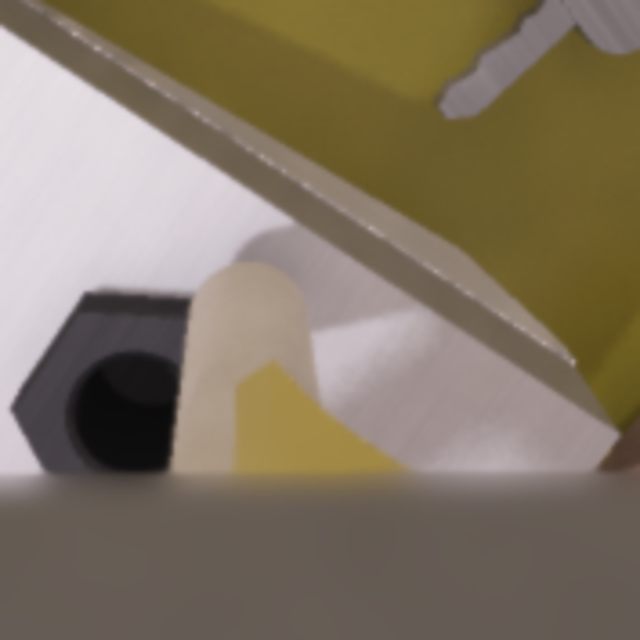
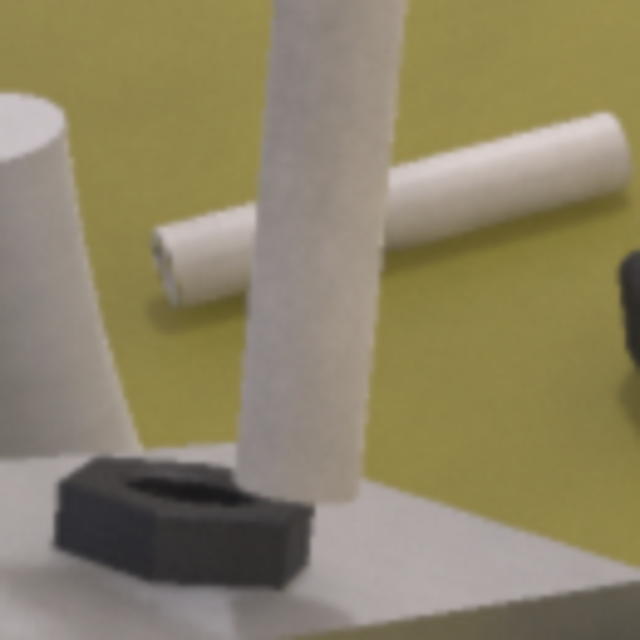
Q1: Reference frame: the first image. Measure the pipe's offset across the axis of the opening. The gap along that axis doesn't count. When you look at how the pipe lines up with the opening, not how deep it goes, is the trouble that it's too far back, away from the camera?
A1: No

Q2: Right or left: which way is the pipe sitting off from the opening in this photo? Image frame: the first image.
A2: right

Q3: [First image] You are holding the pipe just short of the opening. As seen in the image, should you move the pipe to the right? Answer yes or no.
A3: No

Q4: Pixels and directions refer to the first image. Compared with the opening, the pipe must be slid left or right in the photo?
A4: Left
